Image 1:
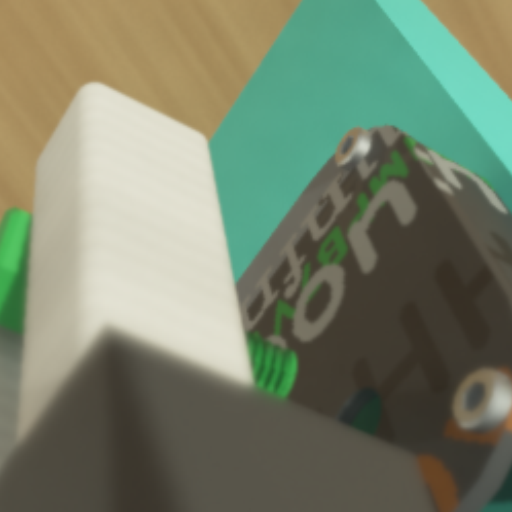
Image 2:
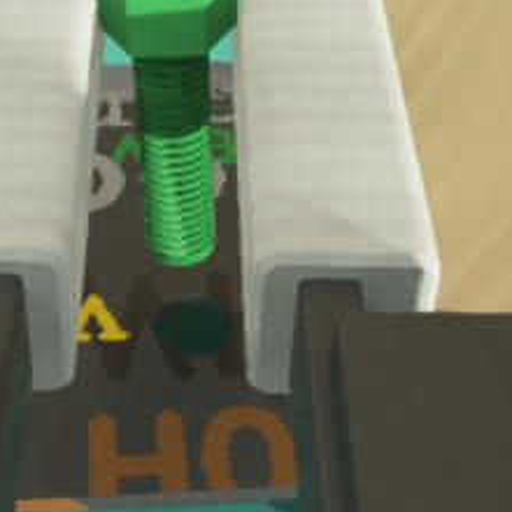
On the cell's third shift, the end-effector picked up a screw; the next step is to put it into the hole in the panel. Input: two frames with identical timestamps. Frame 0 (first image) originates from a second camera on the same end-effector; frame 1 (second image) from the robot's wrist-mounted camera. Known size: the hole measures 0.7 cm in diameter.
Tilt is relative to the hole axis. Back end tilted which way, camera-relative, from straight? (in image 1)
Away from the camera.
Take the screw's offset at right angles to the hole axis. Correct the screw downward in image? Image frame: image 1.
Yes
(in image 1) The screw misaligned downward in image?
No
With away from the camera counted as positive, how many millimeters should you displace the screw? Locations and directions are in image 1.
-3 mm
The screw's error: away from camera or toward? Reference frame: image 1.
Away from the camera.
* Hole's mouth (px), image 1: (355, 424)
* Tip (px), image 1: (279, 381)
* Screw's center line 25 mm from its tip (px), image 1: (23, 271)
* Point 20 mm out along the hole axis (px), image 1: (157, 332)
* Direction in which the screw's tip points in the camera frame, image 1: [0.90, 0.38, 0.19]
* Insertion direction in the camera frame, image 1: [0.89, 0.40, 0.23]
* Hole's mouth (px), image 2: (193, 324)
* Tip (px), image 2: (180, 243)
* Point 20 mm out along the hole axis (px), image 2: (197, 144)
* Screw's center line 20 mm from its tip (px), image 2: (170, 47)
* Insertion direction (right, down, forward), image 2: [0.01, 0.81, 0.58]
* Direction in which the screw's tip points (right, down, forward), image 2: [0.05, 0.82, 0.57]
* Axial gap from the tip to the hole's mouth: 7 mm
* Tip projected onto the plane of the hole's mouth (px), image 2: (180, 298)
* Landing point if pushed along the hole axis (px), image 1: (341, 410)
